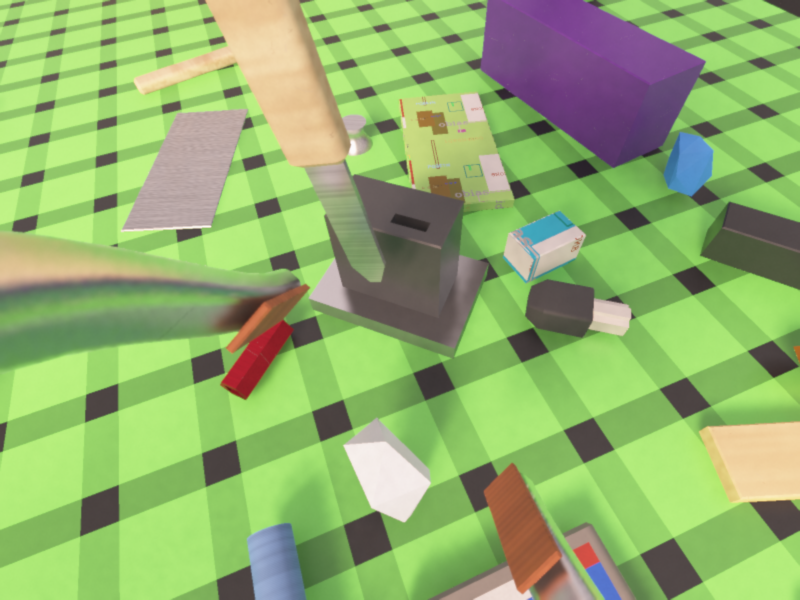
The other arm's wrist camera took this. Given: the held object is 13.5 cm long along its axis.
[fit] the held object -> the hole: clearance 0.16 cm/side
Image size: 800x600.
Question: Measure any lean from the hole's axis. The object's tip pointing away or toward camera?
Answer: toward

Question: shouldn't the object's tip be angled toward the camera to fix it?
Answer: no

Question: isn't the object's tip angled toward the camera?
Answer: yes

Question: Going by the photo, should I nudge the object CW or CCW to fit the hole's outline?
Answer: Nudge it 11.9° CW.

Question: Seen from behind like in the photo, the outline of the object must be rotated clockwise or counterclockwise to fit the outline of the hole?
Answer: clockwise

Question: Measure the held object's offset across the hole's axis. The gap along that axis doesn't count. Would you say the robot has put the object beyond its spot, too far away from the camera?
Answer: No

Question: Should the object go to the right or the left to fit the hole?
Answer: It should go to the right.

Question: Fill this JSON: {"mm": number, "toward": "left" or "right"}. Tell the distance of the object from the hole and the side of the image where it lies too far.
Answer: {"mm": 13.5, "toward": "left"}

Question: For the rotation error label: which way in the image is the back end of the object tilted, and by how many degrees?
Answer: Left, 10.5°
